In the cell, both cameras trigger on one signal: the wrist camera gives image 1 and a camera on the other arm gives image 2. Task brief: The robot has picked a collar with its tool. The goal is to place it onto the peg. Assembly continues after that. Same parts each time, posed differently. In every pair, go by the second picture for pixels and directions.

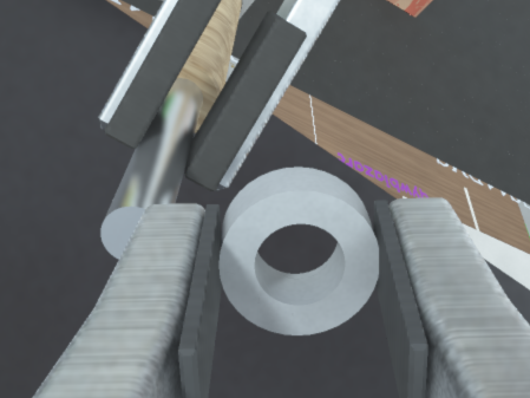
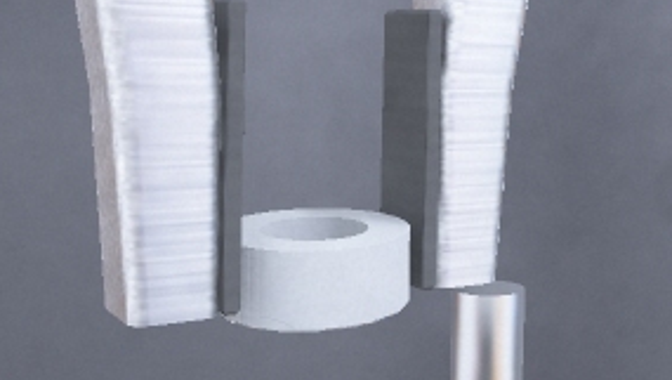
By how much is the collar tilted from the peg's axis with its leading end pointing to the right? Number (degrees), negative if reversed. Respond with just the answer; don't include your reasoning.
0.3

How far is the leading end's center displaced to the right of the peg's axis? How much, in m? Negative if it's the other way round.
-0.021

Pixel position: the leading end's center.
(314,302)

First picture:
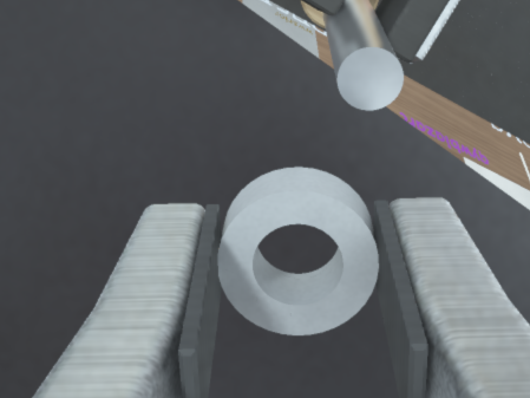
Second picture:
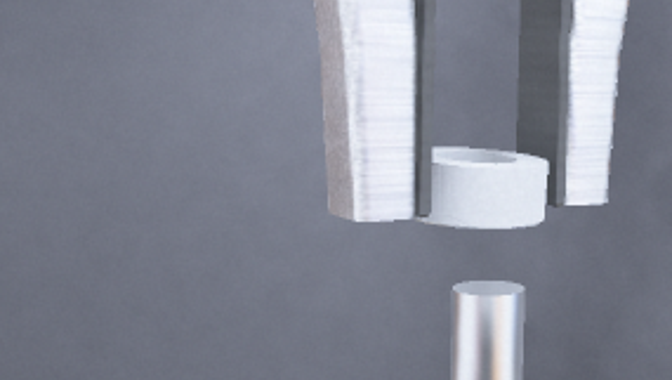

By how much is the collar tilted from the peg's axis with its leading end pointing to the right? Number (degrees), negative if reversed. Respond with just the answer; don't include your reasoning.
-2.9

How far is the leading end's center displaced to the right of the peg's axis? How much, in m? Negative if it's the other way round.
-0.002

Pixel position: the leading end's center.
(472,215)

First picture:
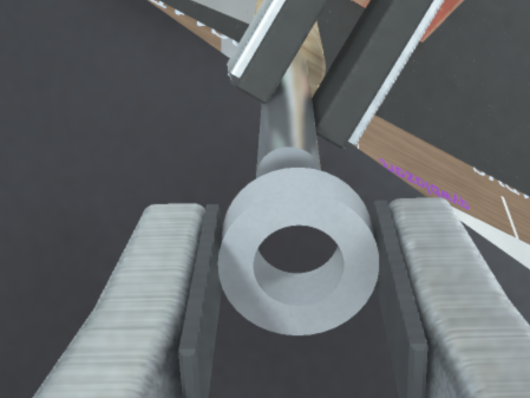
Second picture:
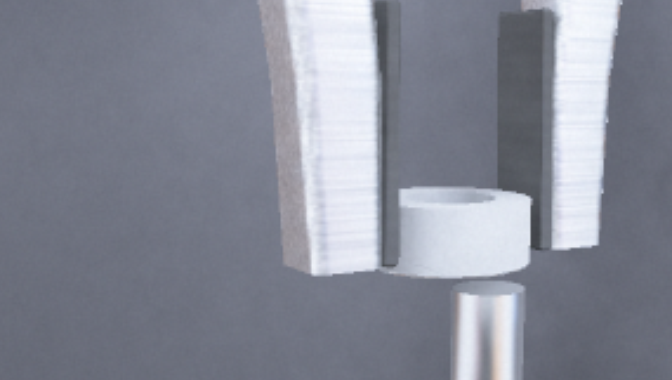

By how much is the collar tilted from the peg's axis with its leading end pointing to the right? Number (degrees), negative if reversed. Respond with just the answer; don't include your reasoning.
-0.1

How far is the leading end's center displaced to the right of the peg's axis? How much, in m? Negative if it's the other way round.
-0.005

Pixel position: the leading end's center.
(449,262)

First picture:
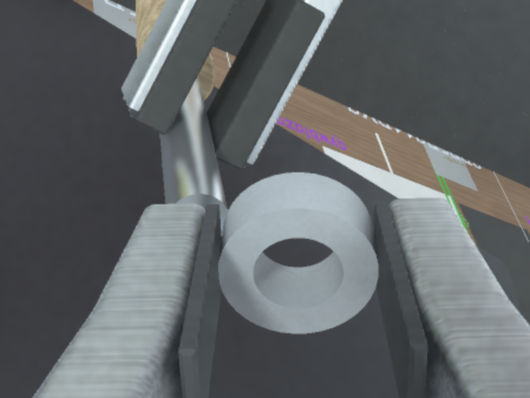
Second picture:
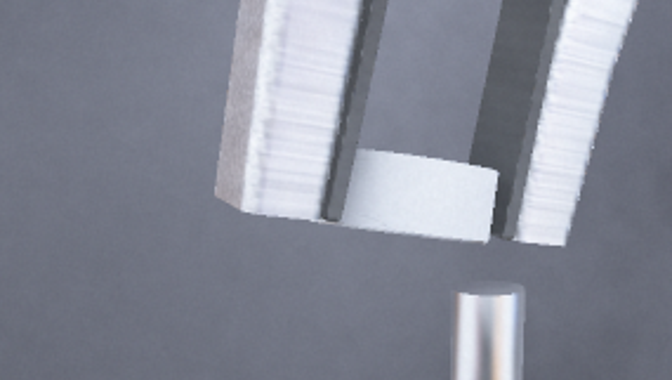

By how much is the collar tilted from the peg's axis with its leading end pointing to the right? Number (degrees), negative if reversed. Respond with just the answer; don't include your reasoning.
-7.2

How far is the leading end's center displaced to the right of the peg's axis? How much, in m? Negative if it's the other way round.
-0.011

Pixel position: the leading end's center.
(398,232)

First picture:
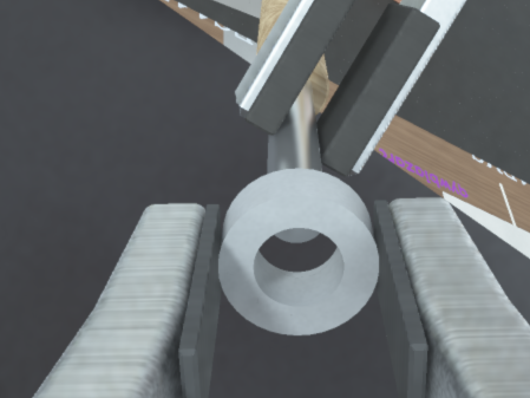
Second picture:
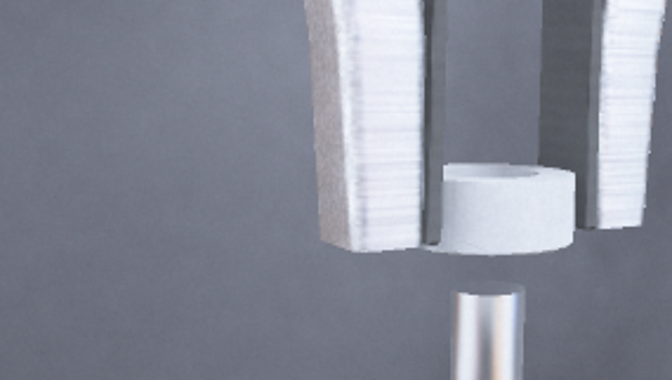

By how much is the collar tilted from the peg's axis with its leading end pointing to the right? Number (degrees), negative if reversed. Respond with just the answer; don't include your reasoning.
0.0

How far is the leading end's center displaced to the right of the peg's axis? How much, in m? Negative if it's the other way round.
0.000

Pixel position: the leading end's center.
(489,240)

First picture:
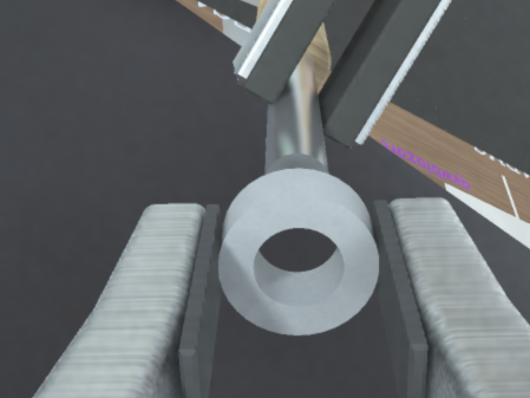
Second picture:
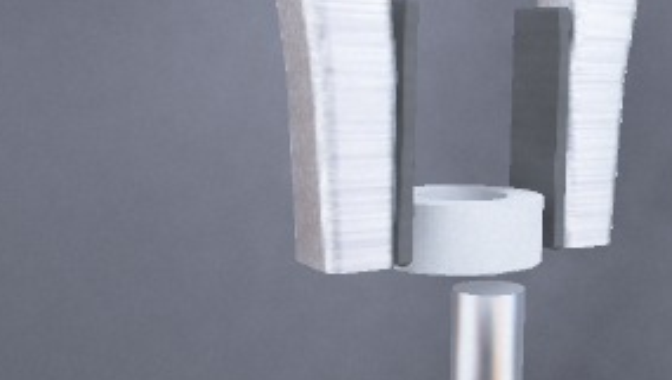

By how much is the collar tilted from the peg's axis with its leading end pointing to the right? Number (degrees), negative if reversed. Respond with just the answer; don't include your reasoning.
0.0

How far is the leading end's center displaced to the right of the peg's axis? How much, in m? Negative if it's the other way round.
-0.004

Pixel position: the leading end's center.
(461,259)
